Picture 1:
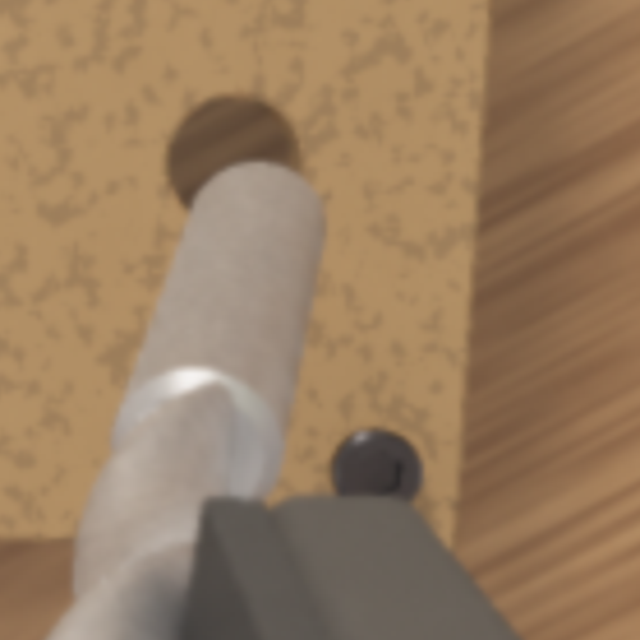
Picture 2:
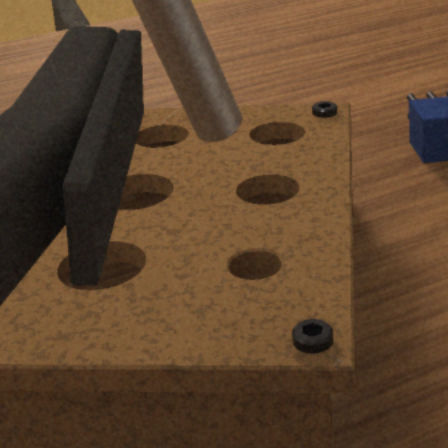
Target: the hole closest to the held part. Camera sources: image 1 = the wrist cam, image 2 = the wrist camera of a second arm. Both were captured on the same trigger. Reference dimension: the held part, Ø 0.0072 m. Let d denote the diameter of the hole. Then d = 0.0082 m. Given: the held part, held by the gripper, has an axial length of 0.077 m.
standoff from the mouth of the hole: 24 mm
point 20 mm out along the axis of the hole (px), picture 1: (303, 166)
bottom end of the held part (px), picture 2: (220, 128)
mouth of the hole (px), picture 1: (235, 163)
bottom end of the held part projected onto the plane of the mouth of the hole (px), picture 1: (184, 211)
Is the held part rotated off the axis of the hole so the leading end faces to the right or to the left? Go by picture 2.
right
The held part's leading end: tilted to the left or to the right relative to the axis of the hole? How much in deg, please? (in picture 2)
right, 16°
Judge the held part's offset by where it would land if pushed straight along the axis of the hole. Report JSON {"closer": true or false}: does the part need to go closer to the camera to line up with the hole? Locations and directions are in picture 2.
{"closer": false}
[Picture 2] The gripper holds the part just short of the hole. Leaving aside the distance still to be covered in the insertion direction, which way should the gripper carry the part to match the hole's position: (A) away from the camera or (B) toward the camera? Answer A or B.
A
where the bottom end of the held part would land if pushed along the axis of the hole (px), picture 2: (233, 274)
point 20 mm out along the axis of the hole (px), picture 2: (245, 145)
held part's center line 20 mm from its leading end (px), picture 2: (169, 17)
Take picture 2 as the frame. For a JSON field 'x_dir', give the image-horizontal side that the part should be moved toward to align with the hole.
right
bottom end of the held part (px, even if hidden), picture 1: (258, 223)
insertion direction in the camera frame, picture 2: [0.07, 0.96, 0.28]
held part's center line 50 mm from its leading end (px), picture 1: (153, 603)
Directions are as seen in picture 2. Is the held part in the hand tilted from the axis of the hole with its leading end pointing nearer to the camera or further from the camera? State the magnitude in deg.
further, 13°
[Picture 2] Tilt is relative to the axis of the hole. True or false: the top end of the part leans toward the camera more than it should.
True
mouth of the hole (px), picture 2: (255, 263)
